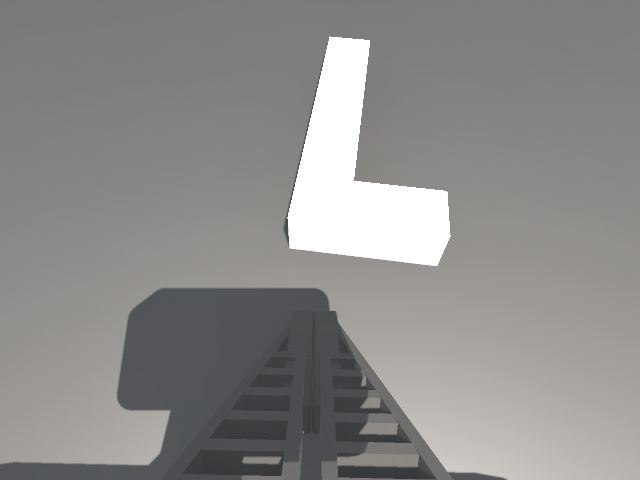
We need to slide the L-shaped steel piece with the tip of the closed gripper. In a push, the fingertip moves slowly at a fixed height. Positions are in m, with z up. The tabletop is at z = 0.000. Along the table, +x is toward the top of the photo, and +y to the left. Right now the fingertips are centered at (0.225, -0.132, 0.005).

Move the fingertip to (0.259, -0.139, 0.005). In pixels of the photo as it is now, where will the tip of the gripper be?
(336, 228)

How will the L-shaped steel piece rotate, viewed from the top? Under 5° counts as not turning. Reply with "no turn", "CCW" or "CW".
no turn
